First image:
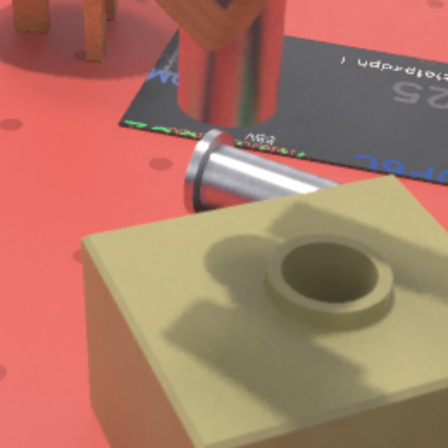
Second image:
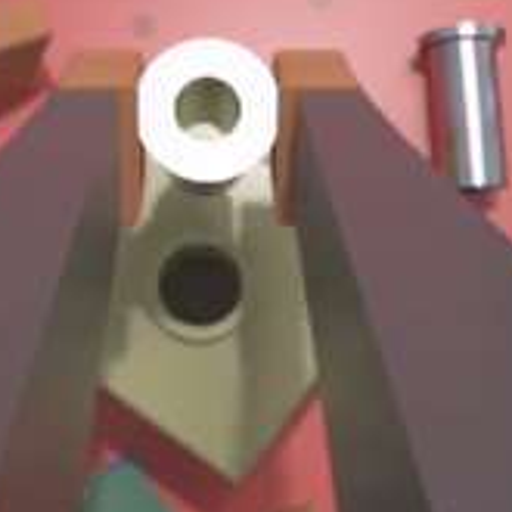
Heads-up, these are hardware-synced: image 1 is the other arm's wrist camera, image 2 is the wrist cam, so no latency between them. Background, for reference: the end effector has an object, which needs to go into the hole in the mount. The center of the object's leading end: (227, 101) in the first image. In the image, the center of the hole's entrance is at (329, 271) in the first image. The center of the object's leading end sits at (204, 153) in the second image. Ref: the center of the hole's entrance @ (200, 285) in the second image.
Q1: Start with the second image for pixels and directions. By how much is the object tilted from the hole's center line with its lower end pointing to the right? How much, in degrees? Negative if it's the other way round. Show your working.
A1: Lower end at (204, 153)
20 mm back along its center line: (206, 124)
If it were straight, that would be at (204, 124)
The difference has a component of 2.3 px to the right
At about 7.93 px/mm, that's 2.3 / 7.93 = 0.3 mm
Its back end leans asin(0.3 / 20) = 1° that way, so its lower end points to the left
Answer: -1
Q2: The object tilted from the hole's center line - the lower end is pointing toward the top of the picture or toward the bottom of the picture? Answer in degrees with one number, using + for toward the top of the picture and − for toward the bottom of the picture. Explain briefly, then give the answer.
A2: Lower end at (204, 153)
20 mm back along its center line: (206, 124)
If it were straight, that would be at (204, 124)
The difference has a component of 0.1 px toward the bottom of the picture
At about 7.76 px/mm, that's 0.1 / 7.76 = 0.0 mm
Its back end leans asin(0.0 / 20) = 0° that way
Answer: 0
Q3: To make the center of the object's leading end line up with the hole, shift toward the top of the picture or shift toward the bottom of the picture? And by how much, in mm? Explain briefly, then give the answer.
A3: Lower end at (204, 153), hole at (200, 285)
Gap along the axis ≈ 19.0 mm
Pushed straight in, it lands at (205, 175)
Its miss has a component of 110.1 px toward the top of the picture
Scale that way ≈ 6.35 px/mm
Offset = 110.1 / 6.35 = 17.3 mm
Answer: 17.3 mm down
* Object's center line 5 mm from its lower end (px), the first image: (229, 64)
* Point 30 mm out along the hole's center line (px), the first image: (359, 63)
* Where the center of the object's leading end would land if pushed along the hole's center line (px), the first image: (221, 225)
